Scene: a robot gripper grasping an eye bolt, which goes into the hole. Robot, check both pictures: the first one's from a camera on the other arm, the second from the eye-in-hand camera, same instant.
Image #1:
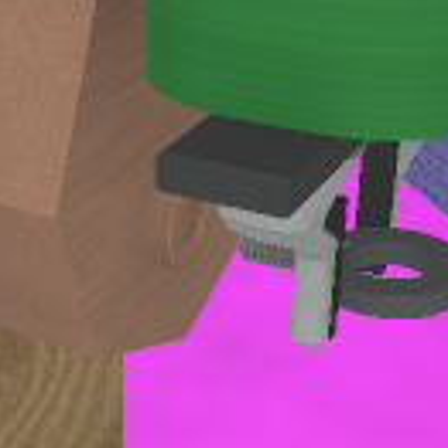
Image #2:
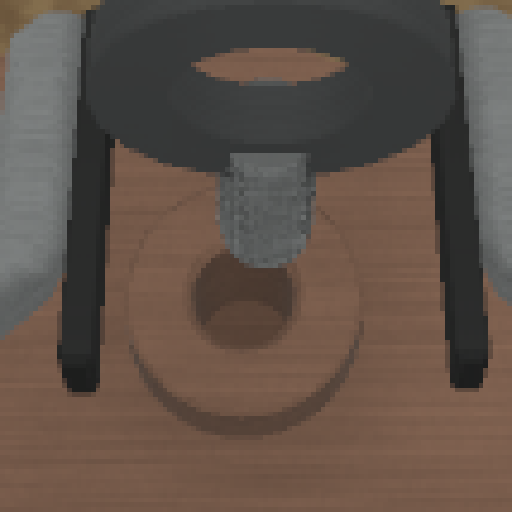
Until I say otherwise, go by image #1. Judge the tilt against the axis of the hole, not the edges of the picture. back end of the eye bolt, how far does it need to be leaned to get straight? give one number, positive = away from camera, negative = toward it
+2°

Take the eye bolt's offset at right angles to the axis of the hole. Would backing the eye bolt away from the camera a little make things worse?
No

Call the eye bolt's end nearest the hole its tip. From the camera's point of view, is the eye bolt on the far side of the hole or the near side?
The near side

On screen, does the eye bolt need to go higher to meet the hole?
Yes

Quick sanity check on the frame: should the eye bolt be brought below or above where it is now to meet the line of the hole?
Above

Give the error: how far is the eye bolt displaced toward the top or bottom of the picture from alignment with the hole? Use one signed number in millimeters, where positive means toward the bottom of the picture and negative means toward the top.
+1.6 mm
